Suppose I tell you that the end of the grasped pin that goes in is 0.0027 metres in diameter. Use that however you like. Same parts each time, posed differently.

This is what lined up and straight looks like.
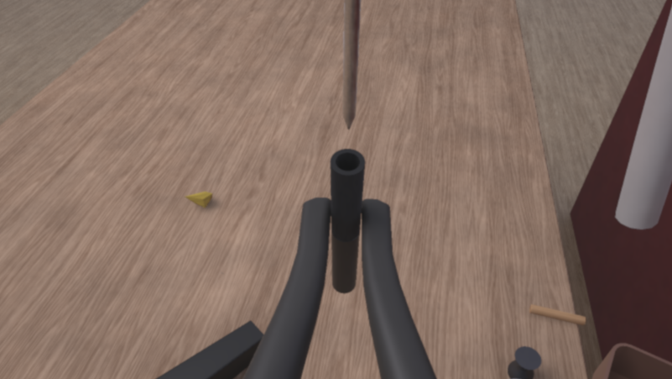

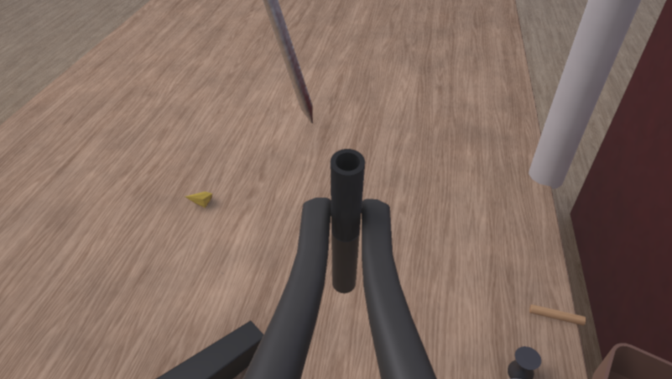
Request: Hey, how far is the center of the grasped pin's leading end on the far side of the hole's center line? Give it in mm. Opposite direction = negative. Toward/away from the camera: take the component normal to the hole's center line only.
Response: +4
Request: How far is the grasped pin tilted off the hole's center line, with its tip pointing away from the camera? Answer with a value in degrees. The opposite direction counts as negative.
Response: -14
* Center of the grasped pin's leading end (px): (312, 123)
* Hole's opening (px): (347, 161)
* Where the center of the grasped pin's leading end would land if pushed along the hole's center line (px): (313, 147)
